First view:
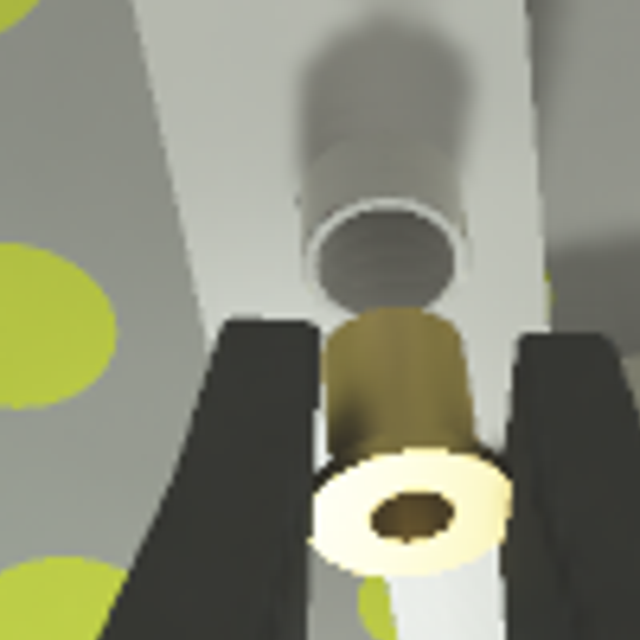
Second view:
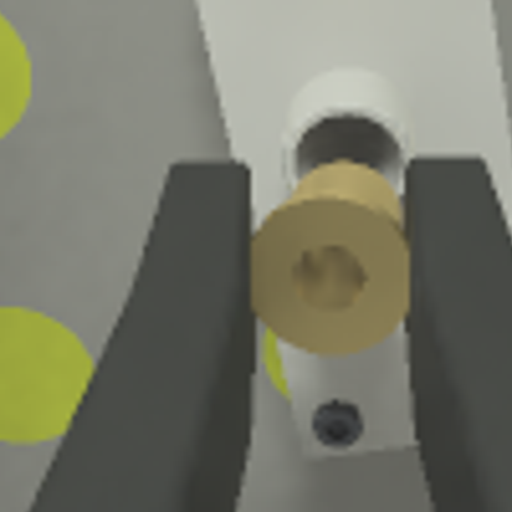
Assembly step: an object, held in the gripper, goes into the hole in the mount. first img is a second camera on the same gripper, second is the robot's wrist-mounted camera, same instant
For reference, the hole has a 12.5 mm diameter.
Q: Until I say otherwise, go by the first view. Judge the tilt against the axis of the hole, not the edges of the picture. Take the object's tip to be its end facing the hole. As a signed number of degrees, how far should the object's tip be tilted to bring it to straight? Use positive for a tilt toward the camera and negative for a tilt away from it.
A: -9°

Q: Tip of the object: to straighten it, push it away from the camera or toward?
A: Away

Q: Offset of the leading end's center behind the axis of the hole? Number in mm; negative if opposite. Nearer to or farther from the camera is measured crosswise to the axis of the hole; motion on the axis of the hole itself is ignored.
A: 0.0

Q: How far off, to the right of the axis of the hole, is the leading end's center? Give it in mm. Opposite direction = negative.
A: 0.0

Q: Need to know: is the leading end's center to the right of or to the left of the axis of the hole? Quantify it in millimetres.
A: 0.0 mm
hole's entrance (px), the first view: (385, 264)
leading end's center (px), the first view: (392, 355)
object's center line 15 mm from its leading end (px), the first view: (410, 500)
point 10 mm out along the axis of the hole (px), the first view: (390, 337)
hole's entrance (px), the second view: (348, 163)
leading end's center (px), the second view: (344, 216)
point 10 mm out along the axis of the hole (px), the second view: (345, 206)
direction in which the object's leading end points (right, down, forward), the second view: [0.08, -0.30, 0.95]
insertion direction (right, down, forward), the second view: [0.02, -0.44, 0.90]
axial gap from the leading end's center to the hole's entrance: 12.3 mm
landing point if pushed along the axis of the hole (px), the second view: (347, 163)
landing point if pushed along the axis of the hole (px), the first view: (386, 264)

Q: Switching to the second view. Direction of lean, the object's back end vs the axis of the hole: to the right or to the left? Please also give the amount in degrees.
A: left, 4°
